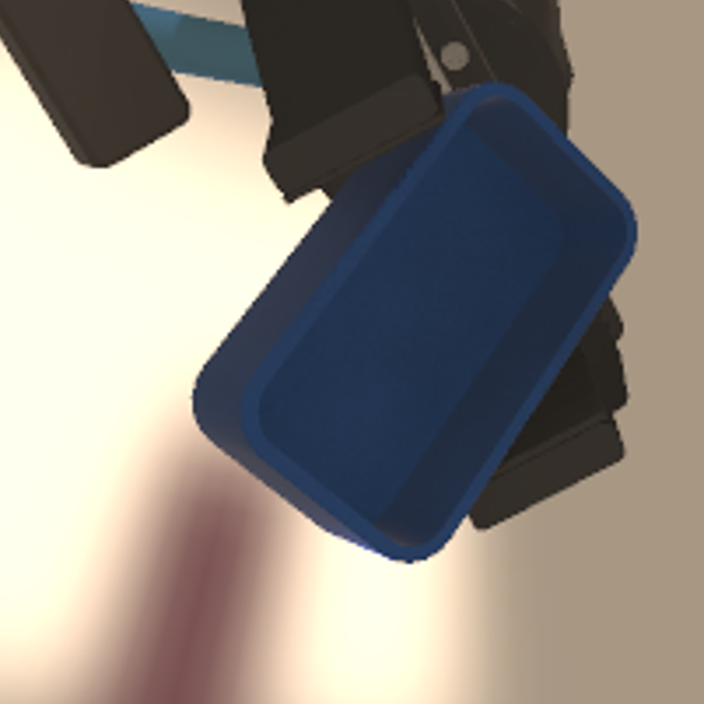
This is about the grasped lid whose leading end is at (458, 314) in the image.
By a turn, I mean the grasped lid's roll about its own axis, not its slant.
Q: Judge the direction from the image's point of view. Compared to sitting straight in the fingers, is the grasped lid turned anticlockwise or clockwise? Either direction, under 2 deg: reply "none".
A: Anticlockwise
